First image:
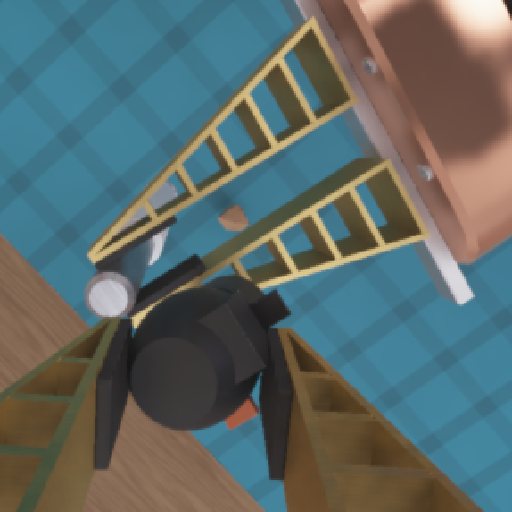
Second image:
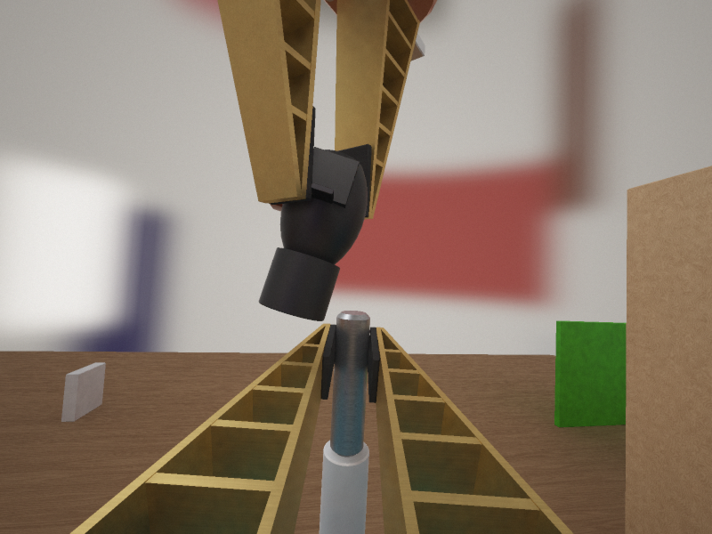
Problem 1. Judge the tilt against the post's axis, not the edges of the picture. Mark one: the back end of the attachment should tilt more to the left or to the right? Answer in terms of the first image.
right

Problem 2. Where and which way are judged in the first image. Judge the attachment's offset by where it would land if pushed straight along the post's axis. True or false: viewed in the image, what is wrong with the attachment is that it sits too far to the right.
True

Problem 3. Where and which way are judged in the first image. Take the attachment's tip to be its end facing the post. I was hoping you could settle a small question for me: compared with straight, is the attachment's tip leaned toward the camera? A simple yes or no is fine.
No
